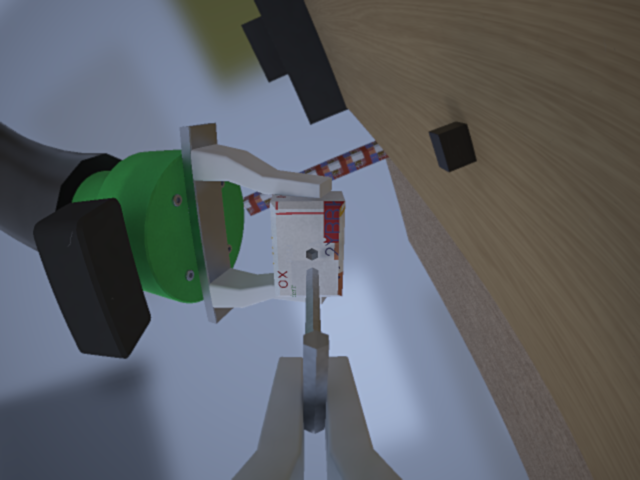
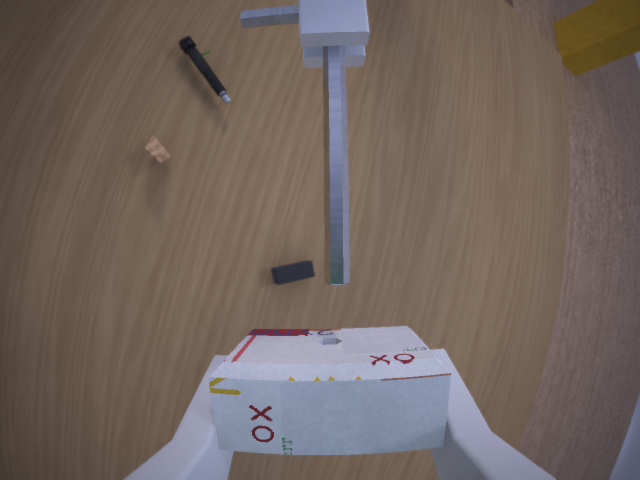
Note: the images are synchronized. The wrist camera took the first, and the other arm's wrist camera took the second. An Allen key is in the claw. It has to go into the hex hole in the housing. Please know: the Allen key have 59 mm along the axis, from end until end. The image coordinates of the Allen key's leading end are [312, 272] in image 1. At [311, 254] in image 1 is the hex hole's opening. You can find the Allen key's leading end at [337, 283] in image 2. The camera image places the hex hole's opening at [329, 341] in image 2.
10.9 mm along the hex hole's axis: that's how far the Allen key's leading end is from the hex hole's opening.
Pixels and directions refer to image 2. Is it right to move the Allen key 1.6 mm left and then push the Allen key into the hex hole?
Yes. It's already straight, so go ahead.
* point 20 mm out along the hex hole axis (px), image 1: [312, 282]
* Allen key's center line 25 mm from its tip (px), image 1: [312, 318]
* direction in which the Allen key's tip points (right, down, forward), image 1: [-0.02, -0.40, 0.92]
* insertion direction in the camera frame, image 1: [-0.02, -0.38, 0.92]
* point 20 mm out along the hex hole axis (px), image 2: [327, 234]
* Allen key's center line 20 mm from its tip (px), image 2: [336, 175]
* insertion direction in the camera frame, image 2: [0.02, 1.00, -0.01]
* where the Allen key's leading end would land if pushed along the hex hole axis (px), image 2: [338, 341]
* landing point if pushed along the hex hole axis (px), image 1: [312, 258]
